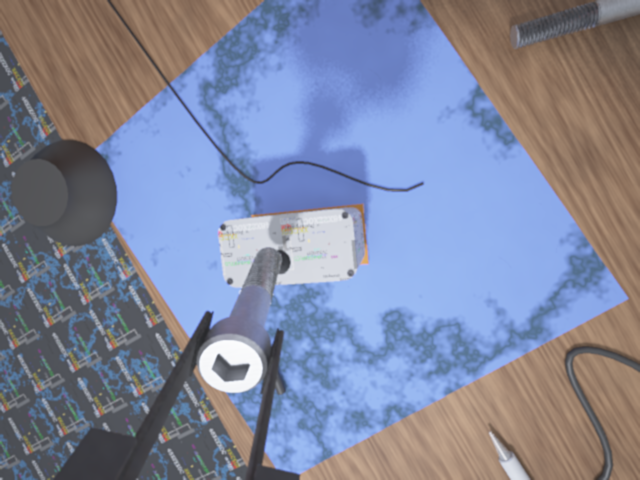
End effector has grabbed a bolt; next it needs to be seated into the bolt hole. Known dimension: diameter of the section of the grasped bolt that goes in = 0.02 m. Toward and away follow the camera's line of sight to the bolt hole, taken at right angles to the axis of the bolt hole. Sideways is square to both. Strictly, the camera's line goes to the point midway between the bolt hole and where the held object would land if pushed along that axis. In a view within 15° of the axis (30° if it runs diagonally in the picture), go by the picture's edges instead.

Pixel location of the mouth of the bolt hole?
x=278, y=262
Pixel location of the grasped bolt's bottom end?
x=268, y=258
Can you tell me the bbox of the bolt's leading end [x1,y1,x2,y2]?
[256, 247, 280, 269]
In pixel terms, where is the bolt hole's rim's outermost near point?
x=289, y=256
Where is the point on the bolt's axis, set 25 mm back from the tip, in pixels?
x=263, y=272
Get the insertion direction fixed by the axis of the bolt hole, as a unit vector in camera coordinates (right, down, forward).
[0.19, -0.10, 0.98]
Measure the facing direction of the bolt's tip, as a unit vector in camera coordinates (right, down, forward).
[0.00, -0.33, 0.94]
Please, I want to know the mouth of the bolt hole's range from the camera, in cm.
31.2 cm
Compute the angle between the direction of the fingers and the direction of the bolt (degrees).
0
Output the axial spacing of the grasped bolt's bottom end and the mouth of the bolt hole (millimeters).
28
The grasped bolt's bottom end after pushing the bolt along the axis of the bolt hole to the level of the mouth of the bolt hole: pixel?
x=279, y=253
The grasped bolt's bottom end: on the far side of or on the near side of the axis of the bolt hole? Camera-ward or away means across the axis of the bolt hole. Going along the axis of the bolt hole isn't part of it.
Near side
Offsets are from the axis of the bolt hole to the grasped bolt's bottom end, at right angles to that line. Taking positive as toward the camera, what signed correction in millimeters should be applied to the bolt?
-4 mm
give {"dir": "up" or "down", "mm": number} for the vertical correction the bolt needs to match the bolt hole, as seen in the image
{"dir": "down", "mm": 6}
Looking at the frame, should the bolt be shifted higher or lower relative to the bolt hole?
Lower
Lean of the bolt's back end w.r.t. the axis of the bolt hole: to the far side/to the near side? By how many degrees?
3 deg to the near side
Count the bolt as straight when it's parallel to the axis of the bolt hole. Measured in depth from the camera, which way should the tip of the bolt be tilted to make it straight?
Toward the camera
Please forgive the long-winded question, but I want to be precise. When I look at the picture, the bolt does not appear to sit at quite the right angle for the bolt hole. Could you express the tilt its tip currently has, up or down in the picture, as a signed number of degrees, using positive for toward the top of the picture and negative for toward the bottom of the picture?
+17°
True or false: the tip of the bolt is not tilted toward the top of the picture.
False
